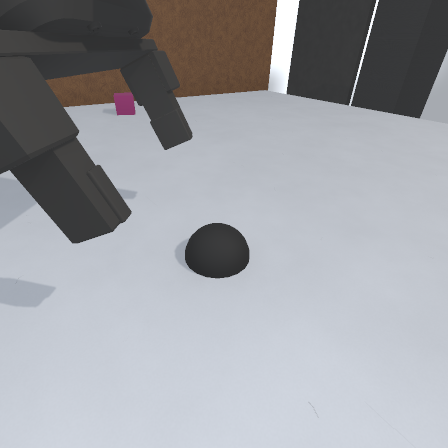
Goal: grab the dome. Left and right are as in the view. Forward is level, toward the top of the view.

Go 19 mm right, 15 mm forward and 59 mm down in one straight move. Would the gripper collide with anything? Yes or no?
Yes
